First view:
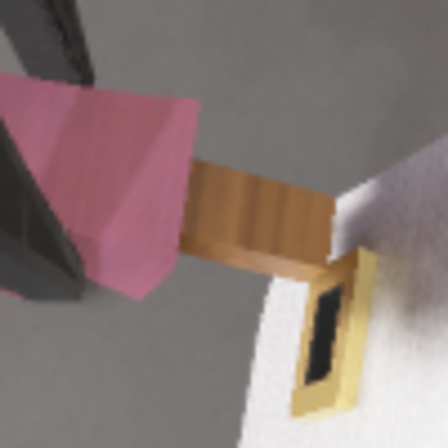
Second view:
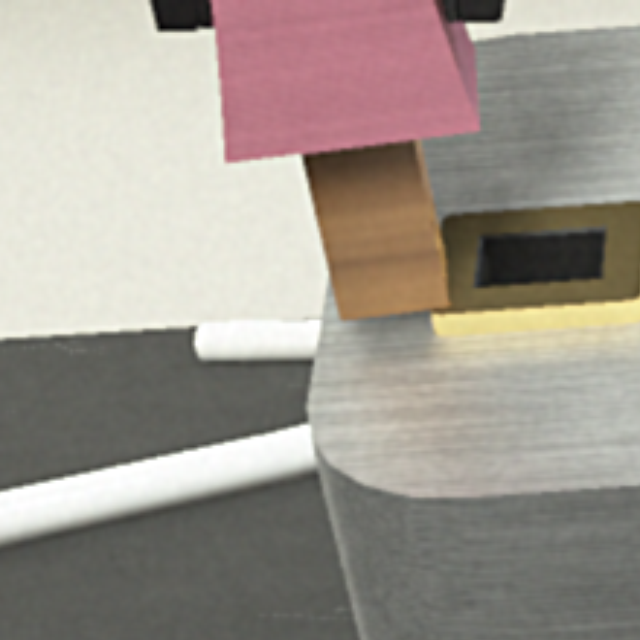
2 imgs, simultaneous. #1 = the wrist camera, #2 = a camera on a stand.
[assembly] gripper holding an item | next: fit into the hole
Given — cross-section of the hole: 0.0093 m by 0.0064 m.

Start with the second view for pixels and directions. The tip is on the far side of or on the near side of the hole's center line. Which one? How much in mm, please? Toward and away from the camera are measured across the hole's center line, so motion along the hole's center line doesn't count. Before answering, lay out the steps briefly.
The second view: tip at [394, 294], hole at [540, 256]
The first view: tip at [323, 241], hole at [323, 335]
Let g be the gap along the axis, d the offset away from the second view's camera, and s the offset to the right in the second view
s ≈ -11.3 mm
In the second view it looks -1.0 mm out along the axis: 0.82 g + 0.57 d + 0.01 s = -1.0
In the first view it looks 2.3 mm out along the axis: 0.94 g - 0.31 d - 0.15 s = 2.3
Solving: g = 0.1 mm, d = -1.7 mm
Final answer: 1.7 mm to the near side
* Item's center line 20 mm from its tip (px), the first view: [140, 193]
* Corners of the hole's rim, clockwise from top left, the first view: [317, 296], [342, 285], [328, 375], [304, 384]
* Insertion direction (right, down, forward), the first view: [0.90, 0.24, 0.37]
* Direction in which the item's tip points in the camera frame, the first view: [0.90, 0.24, 0.37]
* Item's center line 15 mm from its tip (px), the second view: [357, 127]
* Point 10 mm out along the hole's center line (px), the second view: [519, 146]
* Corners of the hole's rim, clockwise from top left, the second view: [482, 236], [603, 228], [599, 277], [476, 286]
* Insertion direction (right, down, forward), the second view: [0.04, 0.73, 0.68]
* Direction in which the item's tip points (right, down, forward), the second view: [0.04, 0.73, 0.68]
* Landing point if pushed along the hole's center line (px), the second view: [394, 296]
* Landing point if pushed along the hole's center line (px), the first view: [324, 241]
